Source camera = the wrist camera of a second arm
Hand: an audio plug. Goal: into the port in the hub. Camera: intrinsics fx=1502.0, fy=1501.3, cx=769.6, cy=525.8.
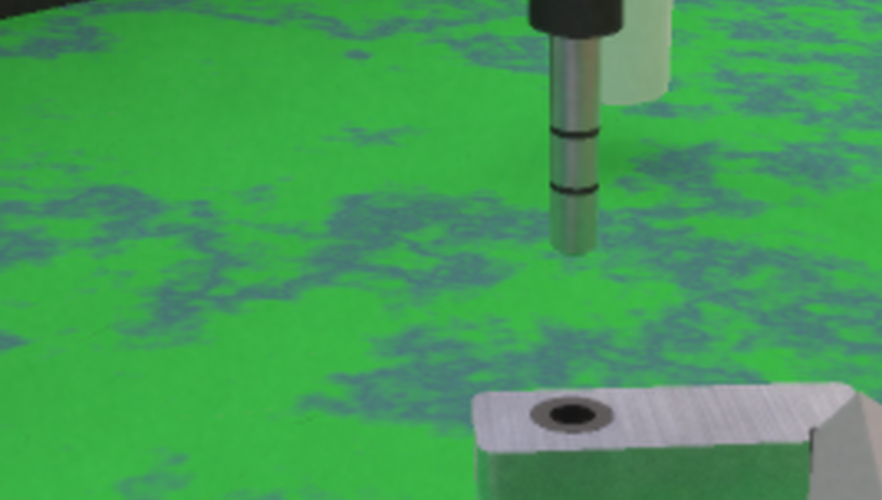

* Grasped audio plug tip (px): [573, 249]
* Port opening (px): [572, 414]
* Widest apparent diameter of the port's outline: 47 px
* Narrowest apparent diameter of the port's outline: 20 px
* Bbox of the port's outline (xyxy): [549, 404, 595, 425]
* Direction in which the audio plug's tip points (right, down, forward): [-0.08, 0.82, 0.57]

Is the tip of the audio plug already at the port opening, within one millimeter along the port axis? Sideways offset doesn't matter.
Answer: No
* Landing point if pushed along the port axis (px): [572, 414]

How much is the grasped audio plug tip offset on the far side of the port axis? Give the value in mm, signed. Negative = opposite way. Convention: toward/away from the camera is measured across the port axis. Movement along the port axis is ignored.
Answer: 0.0

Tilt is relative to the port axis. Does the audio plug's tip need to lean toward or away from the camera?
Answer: It needs to lean toward the camera.

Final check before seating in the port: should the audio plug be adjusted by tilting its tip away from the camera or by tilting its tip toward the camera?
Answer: It should be adjusted by tilting its tip 5° toward the camera.
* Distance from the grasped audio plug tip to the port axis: 0.0 mm
